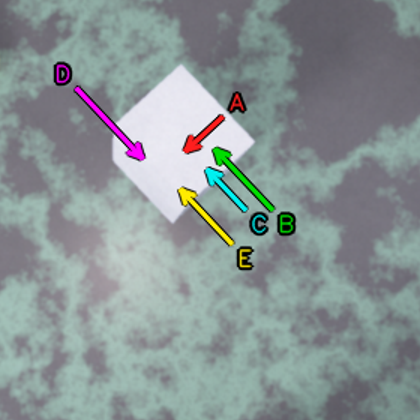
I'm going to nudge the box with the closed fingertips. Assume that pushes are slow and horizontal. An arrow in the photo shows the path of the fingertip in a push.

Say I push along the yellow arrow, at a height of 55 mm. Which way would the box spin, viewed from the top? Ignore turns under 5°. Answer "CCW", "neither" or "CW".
CW
